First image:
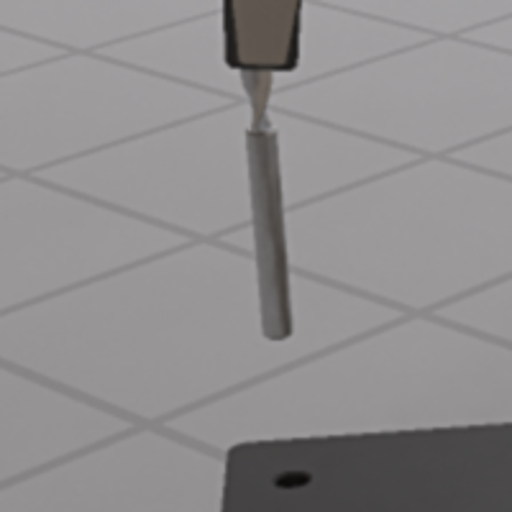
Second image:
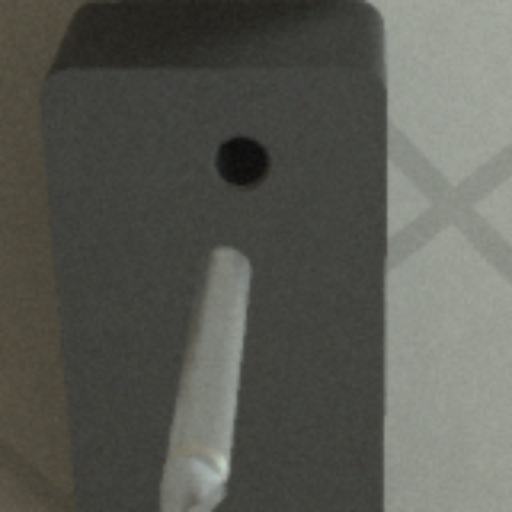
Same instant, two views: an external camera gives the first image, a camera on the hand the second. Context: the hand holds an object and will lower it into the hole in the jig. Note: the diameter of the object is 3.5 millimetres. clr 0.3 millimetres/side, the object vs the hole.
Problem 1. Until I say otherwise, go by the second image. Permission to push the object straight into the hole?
Yes. It's lined up and straight, so slide it straight in.
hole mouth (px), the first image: (291, 479)
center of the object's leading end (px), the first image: (278, 335)
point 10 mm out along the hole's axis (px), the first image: (285, 398)
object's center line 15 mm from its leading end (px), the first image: (267, 209)
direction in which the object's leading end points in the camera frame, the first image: [0.02, 0.94, 0.34]
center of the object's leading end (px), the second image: (225, 268)
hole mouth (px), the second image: (240, 163)
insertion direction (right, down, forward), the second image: [0.04, -0.47, 0.88]
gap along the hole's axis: 17.7 mm
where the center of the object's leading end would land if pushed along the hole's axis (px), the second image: (240, 161)
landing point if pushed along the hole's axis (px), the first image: (290, 479)

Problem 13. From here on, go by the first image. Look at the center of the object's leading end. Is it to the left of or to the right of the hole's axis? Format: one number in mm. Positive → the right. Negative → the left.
-0.1
